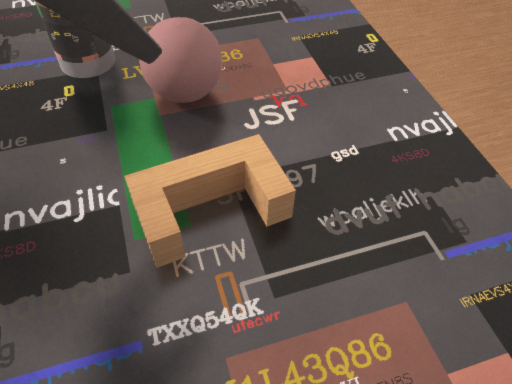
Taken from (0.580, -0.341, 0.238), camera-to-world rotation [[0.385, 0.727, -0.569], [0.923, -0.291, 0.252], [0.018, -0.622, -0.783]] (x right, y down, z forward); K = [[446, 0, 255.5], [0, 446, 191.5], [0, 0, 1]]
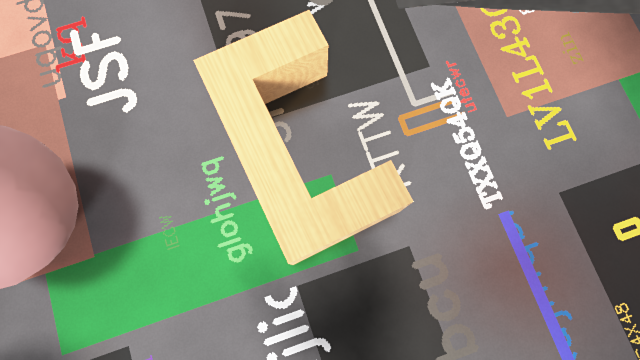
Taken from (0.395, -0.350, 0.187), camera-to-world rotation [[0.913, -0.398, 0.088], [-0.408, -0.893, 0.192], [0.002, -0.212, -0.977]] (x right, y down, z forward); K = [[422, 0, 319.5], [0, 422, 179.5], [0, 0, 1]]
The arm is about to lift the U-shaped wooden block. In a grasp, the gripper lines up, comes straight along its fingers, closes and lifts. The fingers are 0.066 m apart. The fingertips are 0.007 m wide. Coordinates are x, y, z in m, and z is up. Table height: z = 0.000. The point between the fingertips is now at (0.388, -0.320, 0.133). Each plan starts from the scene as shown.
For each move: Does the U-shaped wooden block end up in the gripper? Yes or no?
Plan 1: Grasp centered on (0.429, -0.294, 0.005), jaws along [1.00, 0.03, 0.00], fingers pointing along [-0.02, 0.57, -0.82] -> No
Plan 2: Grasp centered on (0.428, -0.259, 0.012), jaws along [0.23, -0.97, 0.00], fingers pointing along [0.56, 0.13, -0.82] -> Yes
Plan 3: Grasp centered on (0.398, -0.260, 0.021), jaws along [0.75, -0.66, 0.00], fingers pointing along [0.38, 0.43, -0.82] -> Yes
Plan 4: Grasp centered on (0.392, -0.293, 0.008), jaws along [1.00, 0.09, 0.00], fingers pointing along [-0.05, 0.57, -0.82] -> Yes
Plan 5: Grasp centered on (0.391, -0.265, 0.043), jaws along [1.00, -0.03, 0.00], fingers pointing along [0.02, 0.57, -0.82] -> No
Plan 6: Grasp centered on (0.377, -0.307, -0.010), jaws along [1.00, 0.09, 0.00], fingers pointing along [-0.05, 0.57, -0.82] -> No
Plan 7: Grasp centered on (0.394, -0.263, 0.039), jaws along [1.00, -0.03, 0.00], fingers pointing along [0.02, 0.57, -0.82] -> No
